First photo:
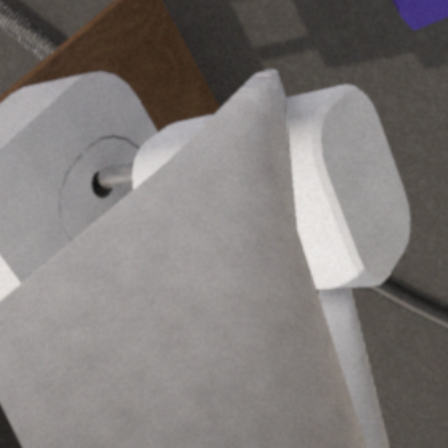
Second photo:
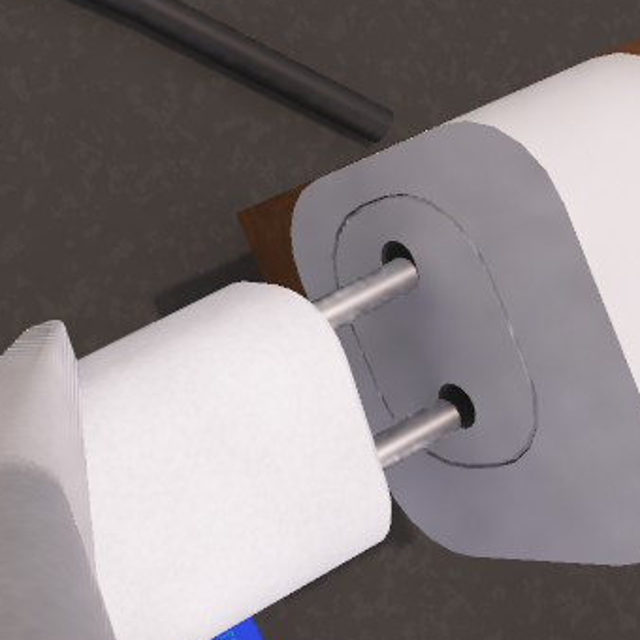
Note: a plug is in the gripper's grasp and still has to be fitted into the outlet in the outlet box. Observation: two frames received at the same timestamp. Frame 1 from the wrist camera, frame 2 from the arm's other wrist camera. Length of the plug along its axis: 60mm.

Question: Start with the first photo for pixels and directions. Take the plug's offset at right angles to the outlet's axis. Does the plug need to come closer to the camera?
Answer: No.
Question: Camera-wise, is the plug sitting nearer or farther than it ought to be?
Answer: nearer
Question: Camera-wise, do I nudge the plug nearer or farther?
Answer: farther
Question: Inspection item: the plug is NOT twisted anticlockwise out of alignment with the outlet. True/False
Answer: True
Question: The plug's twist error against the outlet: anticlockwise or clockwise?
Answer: The twist error is clockwise.
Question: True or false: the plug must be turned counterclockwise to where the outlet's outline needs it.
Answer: True
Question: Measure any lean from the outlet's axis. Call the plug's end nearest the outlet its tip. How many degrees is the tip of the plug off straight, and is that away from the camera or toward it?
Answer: 2°, toward the camera
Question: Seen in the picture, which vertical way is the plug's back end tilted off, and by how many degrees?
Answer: Up, 4°
